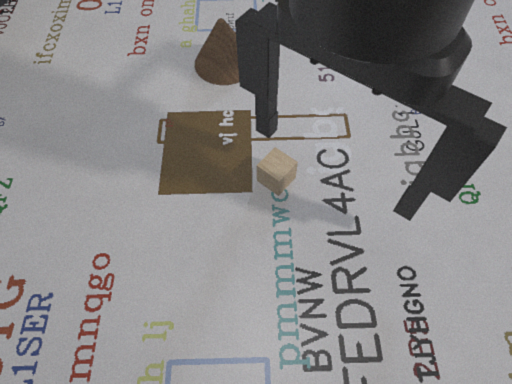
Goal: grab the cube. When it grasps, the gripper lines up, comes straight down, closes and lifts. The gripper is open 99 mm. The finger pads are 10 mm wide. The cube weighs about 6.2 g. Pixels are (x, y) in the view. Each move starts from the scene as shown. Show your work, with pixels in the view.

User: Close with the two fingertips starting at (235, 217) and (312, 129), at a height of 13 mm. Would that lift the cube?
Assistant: Way in: clear.
The fingers overlap it by 9 mm from their tips.
Width at the pads: 21 mm
Once gripped, the pads press on it head-on.
Weight: about 6.2 g
Center of mass: (276, 171), 0 mm horizontally from the middle of where it's gripped
The pads can hold that.
Answer: Yes.

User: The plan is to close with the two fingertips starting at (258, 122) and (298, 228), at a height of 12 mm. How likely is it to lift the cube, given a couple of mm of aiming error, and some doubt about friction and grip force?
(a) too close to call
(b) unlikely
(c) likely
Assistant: Way in: clear.
The fingers overlap it by 10 mm from their tips.
Width at the pads: 29 mm
Once gripped, the pads press on it head-on.
Weight: about 6.2 g
Center of mass: (276, 171), 0 mm horizontally from the middle of where it's gripped
The pads can hold that.
Answer: c

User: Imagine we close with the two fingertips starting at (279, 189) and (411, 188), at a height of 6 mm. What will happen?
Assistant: Way in: a finger hits the cube at (279, 175).
Answer: A finger hits the cube on the way in.

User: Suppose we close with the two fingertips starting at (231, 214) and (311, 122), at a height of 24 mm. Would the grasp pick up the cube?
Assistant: Way in: clear.
Between the pads: nothing. They close 2 mm short of it.
Answer: No

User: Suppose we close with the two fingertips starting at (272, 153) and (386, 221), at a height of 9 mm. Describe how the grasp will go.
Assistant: Way in: clear.
The fingers overlap it by 12 mm from their tips.
They only catch its edge, so the first finger pushes it aside.
Answer: A finger catches its edge, and pushes it aside.

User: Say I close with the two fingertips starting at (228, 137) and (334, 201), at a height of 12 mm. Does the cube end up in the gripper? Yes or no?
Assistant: Way in: clear.
The fingers overlap it by 10 mm from their tips.
Width at the pads: 21 mm
Once gripped, the pads press on it head-on.
Weight: about 6.2 g
Center of mass: (276, 171), 3 mm horizontally from the middle of where it's gripped
The pads can hold that.
Answer: Yes

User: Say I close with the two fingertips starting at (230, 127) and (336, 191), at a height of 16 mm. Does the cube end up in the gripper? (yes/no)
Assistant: Way in: clear.
The fingers overlap it by 6 mm from their tips.
Width at the pads: 21 mm
Once gripped, the pads press on it head-on.
Weight: about 6.2 g
Center of mass: (276, 171), 9 mm horizontally from the middle of where it's gripped
The pads can hold that.
Answer: yes

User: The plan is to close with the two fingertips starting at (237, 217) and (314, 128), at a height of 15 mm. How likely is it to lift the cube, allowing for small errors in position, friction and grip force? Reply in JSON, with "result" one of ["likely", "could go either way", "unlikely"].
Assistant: Way in: clear.
The fingers overlap it by 7 mm from their tips.
Width at the pads: 21 mm
Once gripped, the pads press on it head-on.
Weight: about 6.2 g
Center of mass: (276, 171), 1 mm horizontally from the middle of where it's gripped
The pads can hold that.
Answer: {"result": "likely"}
